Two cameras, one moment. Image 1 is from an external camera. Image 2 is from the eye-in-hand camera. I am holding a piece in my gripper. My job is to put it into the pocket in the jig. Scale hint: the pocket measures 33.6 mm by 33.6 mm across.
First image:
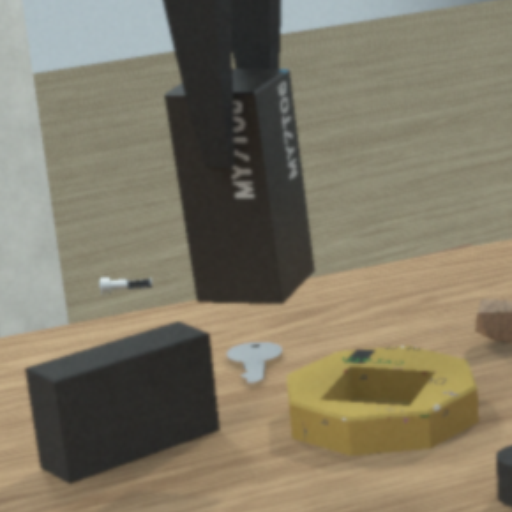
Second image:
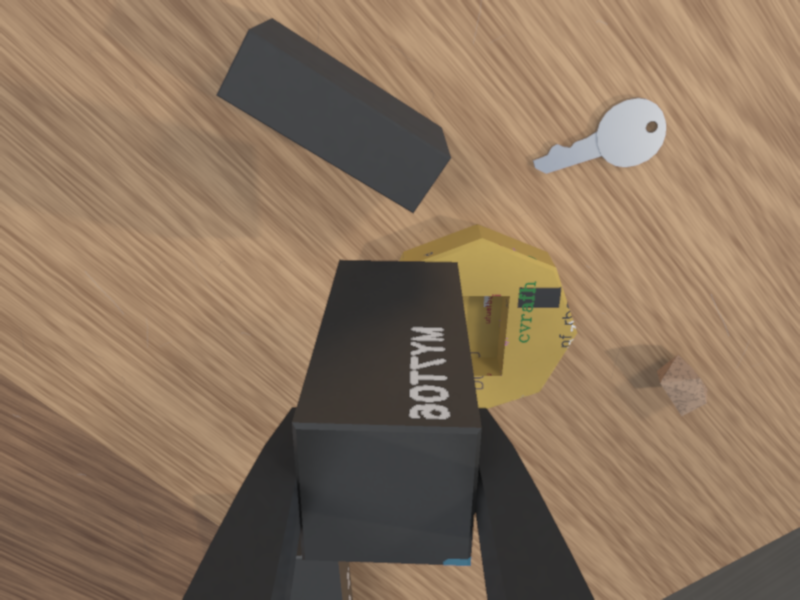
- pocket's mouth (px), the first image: (378, 385)
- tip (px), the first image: (257, 288)
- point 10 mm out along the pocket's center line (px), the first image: (377, 359)
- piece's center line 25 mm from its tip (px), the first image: (247, 218)
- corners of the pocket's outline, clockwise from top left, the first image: (349, 366), (436, 371), (409, 406), (319, 399)
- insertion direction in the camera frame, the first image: [0.03, 0.91, 0.41]
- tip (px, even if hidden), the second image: (397, 312)
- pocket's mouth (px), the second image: (459, 337)
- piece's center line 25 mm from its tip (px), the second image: (394, 359)
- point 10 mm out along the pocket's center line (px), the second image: (461, 352)
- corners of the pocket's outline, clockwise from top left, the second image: (413, 295), (509, 296), (502, 376), (411, 375)
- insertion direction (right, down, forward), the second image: [0.00, -0.45, 0.89]
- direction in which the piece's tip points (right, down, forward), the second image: [0.04, -0.42, 0.90]
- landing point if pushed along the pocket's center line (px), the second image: (396, 250)
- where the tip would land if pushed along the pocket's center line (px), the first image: (268, 403)
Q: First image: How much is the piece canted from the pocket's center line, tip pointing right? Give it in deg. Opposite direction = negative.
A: 2.5
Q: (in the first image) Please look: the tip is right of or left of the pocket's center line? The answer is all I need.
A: left
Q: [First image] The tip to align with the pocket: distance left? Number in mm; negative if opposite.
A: -40.0
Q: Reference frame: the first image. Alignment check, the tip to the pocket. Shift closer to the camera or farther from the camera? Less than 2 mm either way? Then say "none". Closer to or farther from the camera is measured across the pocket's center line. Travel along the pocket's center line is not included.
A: farther
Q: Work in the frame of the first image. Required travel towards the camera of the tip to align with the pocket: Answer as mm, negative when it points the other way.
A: -8.9
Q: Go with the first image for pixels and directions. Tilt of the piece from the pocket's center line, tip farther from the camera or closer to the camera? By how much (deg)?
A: 1.4° farther
